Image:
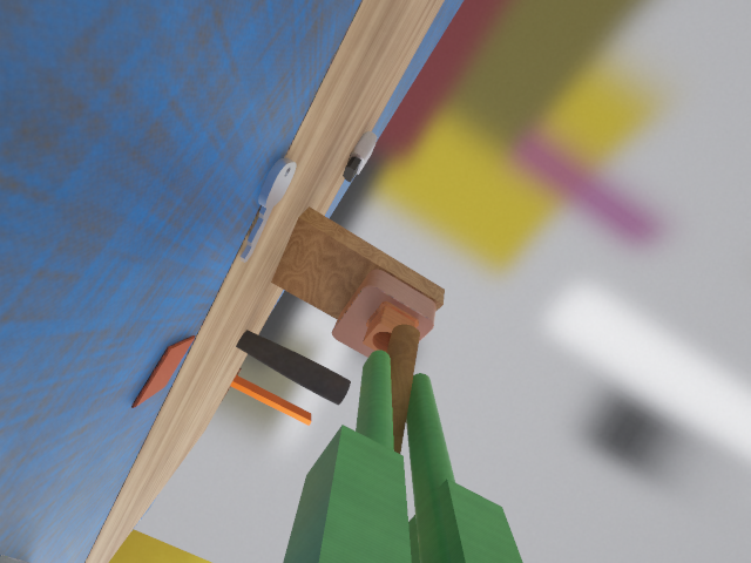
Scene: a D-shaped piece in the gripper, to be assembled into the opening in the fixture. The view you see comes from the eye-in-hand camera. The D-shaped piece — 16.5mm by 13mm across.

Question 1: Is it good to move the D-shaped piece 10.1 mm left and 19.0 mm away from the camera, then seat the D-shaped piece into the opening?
Yes. It's already straight, so go ahead.
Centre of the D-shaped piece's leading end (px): [406, 335]
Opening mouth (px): [386, 342]
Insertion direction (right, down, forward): [0.23, -0.58, 0.78]
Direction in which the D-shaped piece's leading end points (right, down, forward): [0.23, -0.58, 0.78]
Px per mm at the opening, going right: 1.6
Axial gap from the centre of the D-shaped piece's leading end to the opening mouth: 8.1 mm
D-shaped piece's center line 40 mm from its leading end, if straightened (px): [393, 398]
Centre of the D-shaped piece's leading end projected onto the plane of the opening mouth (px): [408, 325]
